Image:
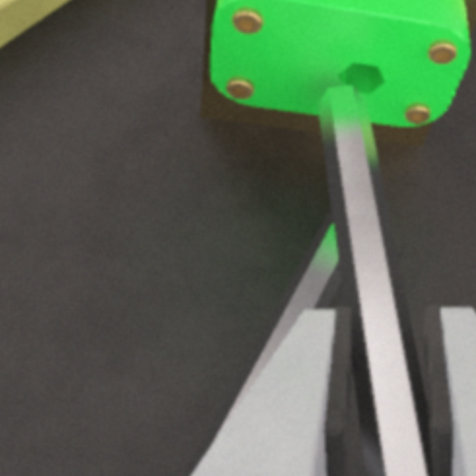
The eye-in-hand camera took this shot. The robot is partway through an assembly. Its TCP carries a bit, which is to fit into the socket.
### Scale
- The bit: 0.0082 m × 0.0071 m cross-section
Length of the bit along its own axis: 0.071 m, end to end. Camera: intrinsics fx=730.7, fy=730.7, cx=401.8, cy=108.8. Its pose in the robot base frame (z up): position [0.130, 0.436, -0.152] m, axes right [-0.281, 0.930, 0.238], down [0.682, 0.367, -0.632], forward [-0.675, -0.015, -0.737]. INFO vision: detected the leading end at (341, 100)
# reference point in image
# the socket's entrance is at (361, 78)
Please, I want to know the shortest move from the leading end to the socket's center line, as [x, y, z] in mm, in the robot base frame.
[-1.1, 3.2, 0.1]
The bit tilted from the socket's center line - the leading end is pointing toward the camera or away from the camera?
Away
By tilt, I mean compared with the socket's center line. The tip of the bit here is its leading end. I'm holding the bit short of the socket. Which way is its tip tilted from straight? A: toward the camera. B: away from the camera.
B
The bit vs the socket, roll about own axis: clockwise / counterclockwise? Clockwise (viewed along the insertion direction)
Counterclockwise
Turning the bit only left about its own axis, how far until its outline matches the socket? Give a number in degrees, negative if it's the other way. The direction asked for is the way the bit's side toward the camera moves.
-13
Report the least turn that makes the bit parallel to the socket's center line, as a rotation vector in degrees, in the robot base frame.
[-3, 9, -7]
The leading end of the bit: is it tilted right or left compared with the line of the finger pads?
Left
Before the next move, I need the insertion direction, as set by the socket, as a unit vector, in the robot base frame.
[-0.95, -0.31, 0.00]
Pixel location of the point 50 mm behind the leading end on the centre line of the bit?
(385, 365)
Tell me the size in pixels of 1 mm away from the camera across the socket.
3.8
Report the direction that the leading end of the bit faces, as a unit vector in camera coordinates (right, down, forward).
[-0.17, -0.66, 0.73]
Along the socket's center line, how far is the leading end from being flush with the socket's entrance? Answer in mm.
5.6 mm
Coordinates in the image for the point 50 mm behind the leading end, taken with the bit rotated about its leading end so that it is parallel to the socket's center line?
(328, 393)
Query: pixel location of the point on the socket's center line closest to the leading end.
(361, 102)
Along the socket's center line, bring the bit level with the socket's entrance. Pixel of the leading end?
(342, 76)
